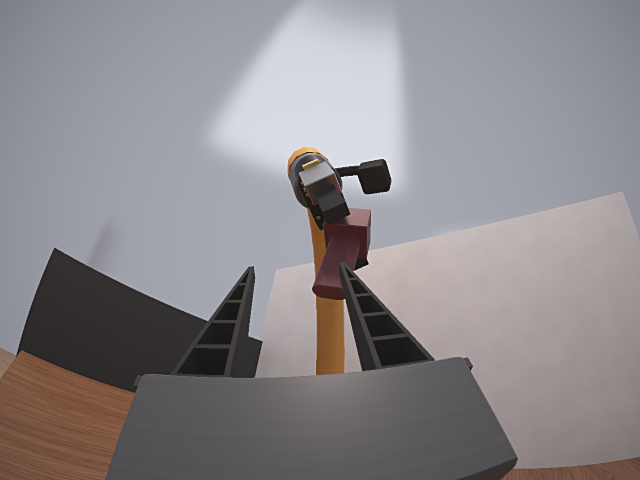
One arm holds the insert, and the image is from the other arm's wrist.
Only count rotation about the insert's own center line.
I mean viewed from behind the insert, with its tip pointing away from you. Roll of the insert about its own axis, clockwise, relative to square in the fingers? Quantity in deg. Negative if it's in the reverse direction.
-17

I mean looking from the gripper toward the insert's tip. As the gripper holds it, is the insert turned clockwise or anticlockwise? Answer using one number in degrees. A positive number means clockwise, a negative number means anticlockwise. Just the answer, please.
-17

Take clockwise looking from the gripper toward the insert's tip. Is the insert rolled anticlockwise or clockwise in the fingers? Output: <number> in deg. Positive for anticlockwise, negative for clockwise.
17

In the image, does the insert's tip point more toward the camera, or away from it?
Toward
